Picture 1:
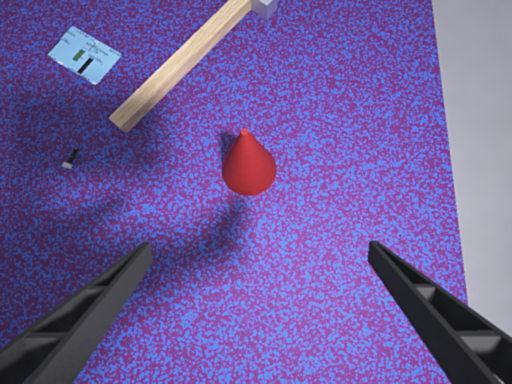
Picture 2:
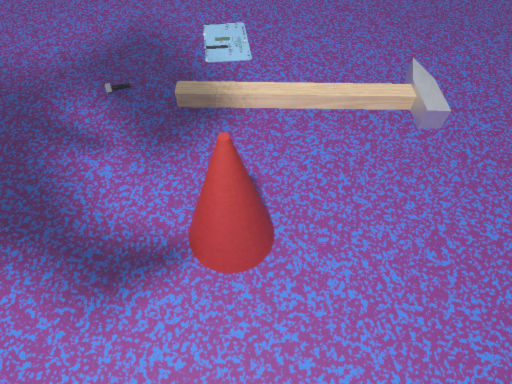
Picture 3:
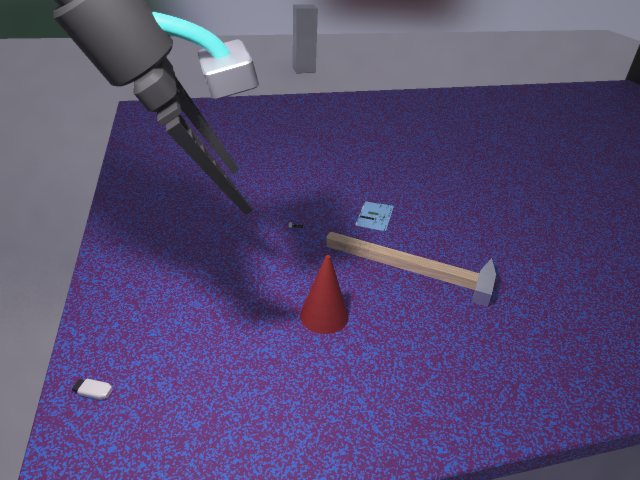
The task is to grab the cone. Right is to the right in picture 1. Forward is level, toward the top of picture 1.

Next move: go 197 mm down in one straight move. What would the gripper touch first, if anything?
Nothing
